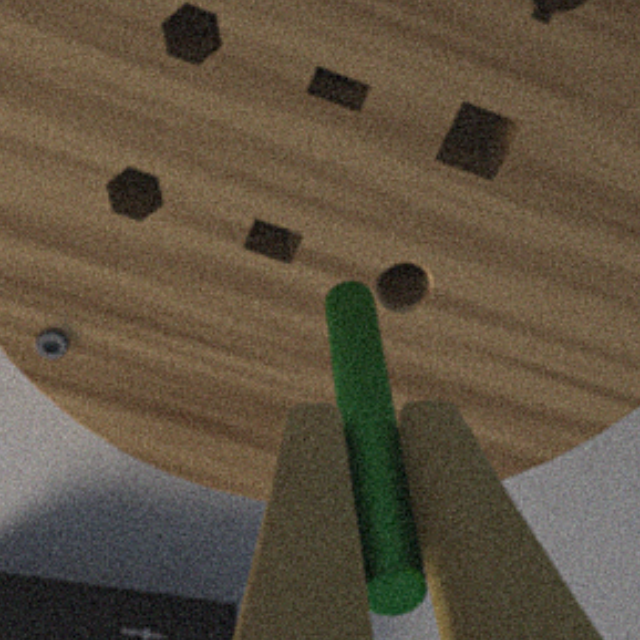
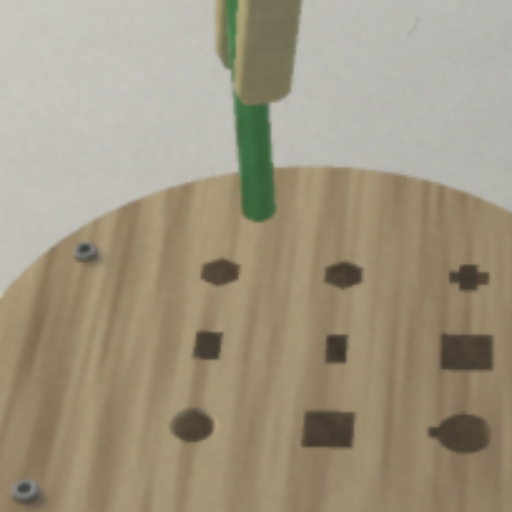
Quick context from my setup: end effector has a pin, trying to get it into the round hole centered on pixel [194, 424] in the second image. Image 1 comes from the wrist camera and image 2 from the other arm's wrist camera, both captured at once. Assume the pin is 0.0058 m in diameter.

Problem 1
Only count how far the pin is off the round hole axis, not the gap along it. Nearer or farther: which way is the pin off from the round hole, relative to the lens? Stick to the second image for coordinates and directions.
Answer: Farther

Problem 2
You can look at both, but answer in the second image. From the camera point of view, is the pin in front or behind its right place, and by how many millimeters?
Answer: Behind, 14.5 mm

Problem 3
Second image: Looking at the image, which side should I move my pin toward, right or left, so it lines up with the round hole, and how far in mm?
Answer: Left, 14.5 mm

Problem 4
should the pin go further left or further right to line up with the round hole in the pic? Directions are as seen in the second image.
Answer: further left
